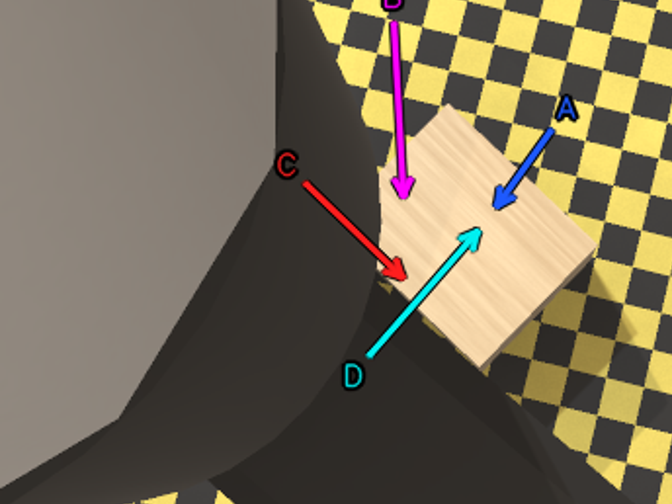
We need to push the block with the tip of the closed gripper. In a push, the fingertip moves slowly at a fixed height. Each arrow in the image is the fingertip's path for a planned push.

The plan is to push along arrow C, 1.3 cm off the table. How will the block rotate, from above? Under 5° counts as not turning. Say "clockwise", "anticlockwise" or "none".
anticlockwise
